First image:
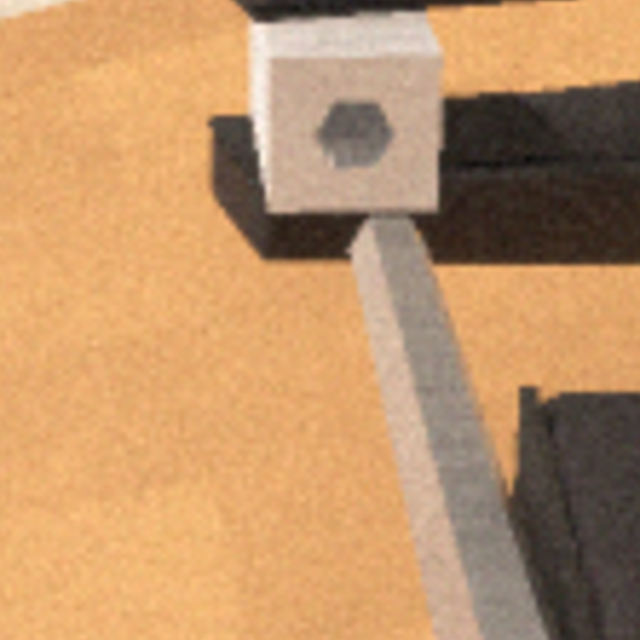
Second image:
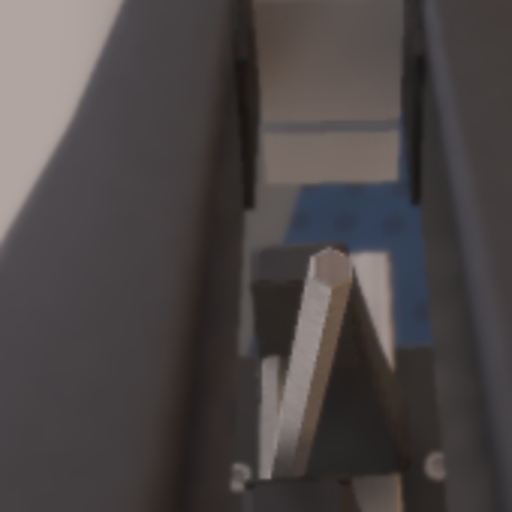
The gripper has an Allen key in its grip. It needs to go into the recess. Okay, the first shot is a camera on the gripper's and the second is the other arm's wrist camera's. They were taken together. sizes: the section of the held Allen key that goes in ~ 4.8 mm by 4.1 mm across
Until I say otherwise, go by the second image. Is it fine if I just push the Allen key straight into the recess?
Not yet. Swing the Allen key's back end 7.3° right and 2.2° towards the camera, pivoting on its tip. Then push it straight in.
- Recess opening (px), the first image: [354, 134]
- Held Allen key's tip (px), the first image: [388, 248]
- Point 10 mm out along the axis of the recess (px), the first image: [368, 184]
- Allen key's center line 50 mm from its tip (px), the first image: [468, 533]
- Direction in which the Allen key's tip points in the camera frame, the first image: [-0.03, -0.35, 0.94]
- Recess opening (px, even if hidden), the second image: [331, 127]
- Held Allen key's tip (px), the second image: [331, 266]
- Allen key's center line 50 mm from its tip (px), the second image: [286, 471]
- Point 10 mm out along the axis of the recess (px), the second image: [332, 195]
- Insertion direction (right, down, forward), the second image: [0.00, -0.71, -0.70]
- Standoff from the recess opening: 22 mm
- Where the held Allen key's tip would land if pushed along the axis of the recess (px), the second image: [328, 128]
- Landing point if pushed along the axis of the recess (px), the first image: [354, 131]
